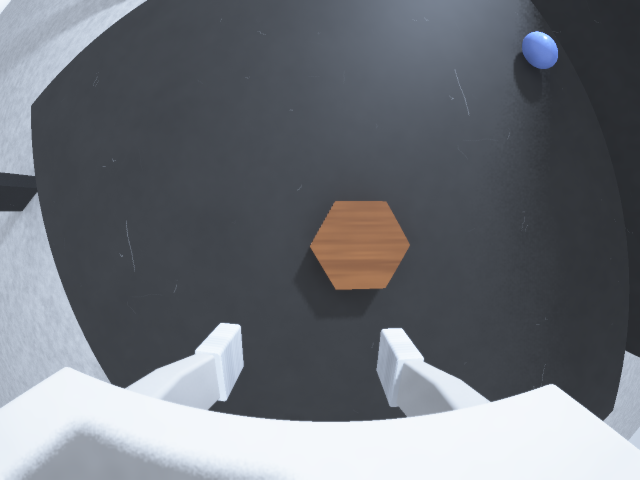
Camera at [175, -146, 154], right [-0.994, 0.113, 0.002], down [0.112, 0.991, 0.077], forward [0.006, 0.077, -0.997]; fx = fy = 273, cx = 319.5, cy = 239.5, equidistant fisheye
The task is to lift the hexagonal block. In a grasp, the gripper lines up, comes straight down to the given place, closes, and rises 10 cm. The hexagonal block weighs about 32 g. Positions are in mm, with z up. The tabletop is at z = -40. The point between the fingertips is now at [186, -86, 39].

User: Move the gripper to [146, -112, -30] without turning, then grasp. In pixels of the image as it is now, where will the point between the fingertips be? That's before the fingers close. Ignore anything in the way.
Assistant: [365, 263]

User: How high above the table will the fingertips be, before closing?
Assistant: 10 mm

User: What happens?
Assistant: A finger hits the hexagonal block on the way in.

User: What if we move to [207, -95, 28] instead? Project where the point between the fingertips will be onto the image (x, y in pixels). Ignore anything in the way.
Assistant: [266, 329]

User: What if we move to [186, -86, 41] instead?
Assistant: [309, 352]

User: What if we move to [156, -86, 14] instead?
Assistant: [366, 323]

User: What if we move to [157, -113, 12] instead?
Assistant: [359, 276]
